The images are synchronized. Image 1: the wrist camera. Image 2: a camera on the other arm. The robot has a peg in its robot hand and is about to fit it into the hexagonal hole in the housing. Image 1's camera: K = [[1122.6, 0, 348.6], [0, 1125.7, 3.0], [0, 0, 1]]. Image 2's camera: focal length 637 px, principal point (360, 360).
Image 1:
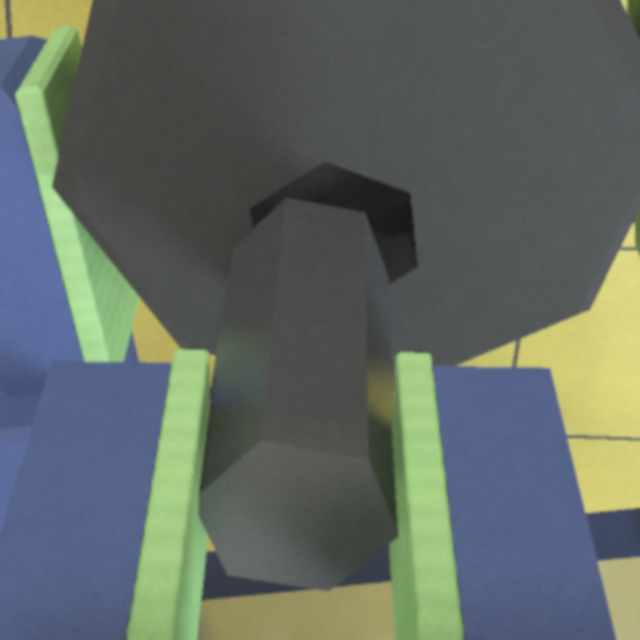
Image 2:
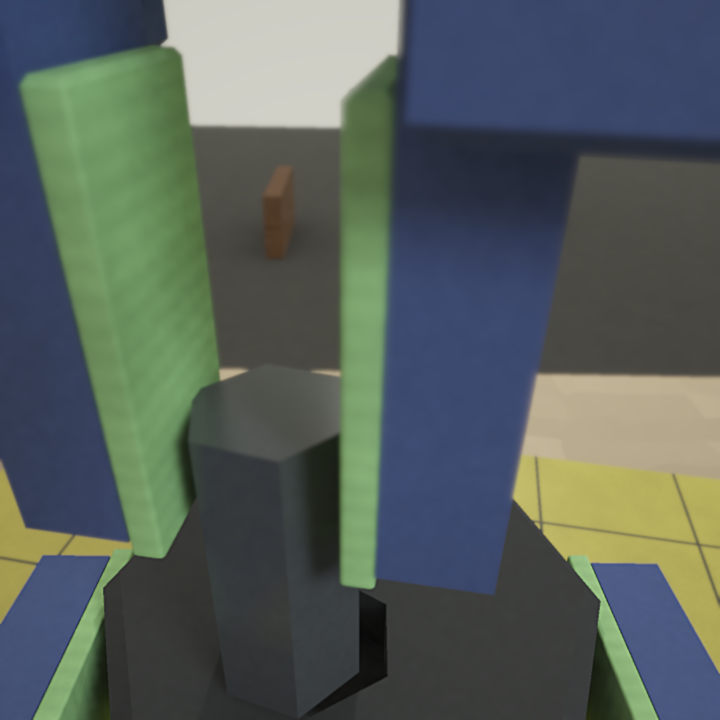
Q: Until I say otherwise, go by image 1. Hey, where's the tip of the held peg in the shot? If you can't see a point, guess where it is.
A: (311, 262)

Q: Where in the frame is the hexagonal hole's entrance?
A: (335, 238)

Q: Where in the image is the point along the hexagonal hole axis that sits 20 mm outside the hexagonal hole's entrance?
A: (337, 413)

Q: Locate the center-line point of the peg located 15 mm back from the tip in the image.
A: (304, 382)

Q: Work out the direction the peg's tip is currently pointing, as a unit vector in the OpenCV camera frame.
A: [0.01, -0.39, 0.92]

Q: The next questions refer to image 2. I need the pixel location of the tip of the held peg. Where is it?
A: (290, 650)

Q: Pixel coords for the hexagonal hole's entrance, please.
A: (316, 636)

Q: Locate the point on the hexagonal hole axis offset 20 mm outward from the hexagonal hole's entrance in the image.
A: (312, 482)

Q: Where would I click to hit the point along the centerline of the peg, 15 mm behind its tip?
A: (281, 532)

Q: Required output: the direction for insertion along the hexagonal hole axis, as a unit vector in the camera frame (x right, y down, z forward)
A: [-0.02, 0.86, 0.51]

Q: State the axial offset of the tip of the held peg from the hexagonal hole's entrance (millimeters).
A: 0.5

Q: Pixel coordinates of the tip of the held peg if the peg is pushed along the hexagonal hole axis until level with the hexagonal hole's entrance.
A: (291, 653)

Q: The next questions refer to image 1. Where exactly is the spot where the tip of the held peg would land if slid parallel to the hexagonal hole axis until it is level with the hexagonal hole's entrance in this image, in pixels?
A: (311, 258)

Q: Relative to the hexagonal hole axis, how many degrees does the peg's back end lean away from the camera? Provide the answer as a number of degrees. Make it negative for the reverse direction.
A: -2.6

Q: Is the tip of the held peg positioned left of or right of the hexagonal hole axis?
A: left

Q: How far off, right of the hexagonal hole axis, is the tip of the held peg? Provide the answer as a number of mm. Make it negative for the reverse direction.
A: -2.1

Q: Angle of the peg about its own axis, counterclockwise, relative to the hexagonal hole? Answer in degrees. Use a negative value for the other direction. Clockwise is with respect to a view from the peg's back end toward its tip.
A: 11.6

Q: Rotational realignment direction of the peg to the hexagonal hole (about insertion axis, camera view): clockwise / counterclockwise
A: clockwise

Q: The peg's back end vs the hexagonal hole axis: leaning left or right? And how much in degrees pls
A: 1.4 degrees left

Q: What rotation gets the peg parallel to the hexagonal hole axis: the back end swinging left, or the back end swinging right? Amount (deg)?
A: 1.4 degrees right

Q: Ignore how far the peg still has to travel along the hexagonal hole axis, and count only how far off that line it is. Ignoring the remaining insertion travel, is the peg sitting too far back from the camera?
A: Yes.

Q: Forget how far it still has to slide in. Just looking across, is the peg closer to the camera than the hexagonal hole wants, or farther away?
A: farther away

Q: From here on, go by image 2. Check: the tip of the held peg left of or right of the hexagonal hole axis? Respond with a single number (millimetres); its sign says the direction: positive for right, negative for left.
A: -2.5

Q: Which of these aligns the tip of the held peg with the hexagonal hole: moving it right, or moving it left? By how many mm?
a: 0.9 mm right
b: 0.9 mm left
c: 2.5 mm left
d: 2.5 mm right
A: d
